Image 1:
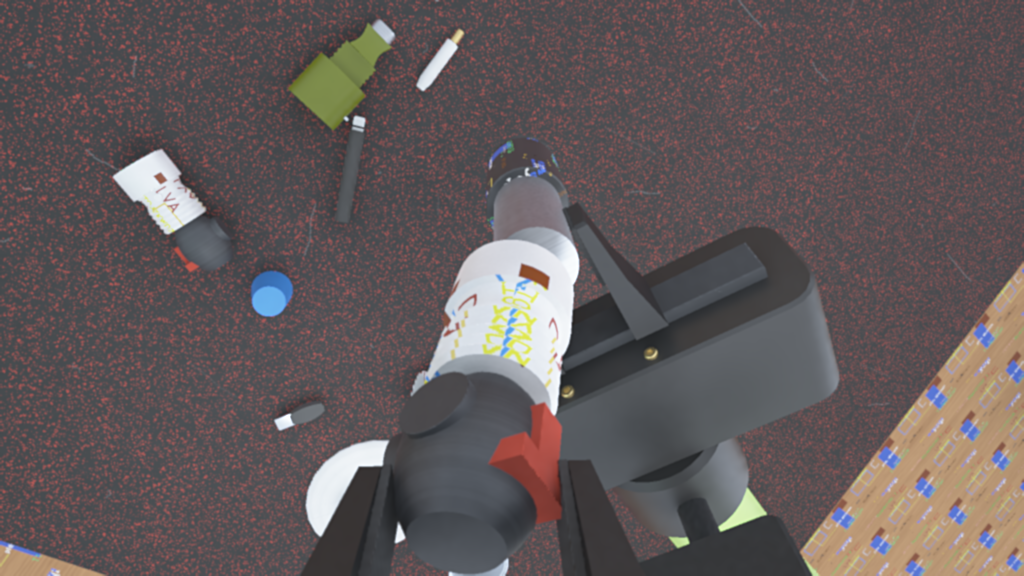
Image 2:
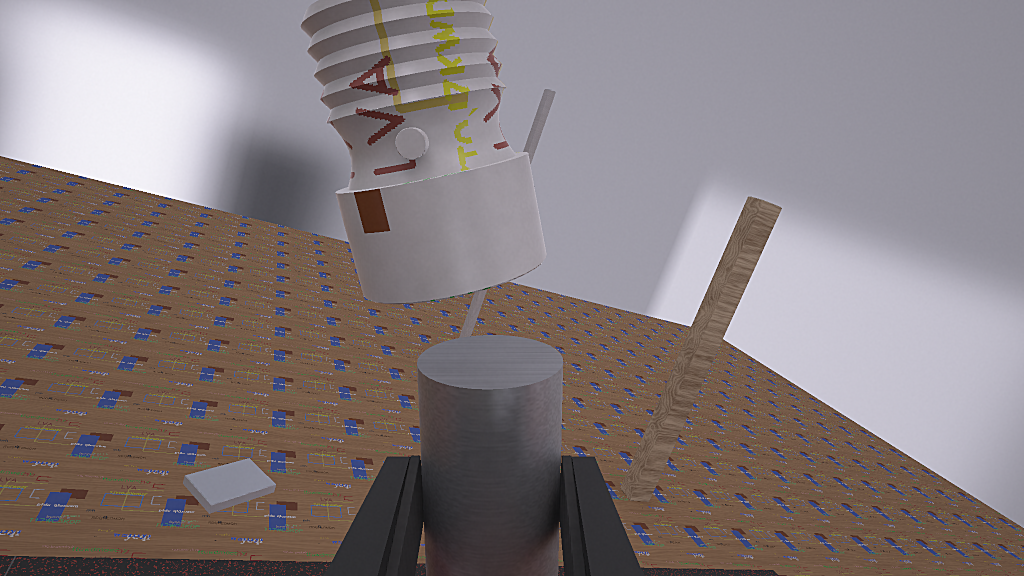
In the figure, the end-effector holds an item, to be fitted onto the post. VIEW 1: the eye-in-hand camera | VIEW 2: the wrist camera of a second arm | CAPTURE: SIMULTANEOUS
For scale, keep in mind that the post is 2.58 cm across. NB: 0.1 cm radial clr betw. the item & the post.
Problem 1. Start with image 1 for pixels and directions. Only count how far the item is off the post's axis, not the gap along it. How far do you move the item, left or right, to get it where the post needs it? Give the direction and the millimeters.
7 mm right

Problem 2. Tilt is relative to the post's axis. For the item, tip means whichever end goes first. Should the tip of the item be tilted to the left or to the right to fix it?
The tip should be tilted to the left.

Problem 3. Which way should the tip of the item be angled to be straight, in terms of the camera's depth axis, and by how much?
Away from the camera, 5°

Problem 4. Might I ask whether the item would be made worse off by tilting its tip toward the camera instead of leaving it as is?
Yes

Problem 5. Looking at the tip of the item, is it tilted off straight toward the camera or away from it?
Toward
